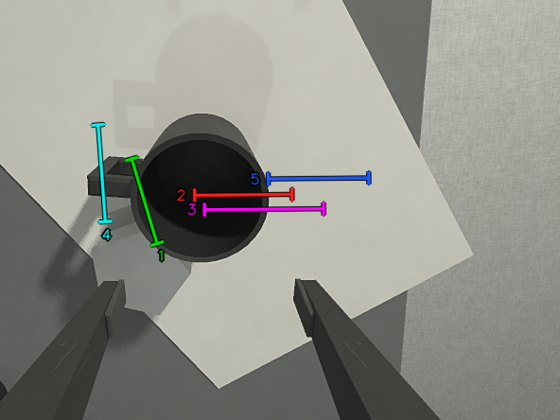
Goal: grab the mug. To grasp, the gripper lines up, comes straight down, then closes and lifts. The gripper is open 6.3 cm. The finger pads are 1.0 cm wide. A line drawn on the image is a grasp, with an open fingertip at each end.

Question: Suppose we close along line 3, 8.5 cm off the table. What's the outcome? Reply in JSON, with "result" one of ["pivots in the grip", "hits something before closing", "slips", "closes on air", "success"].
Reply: {"result": "closes on air"}
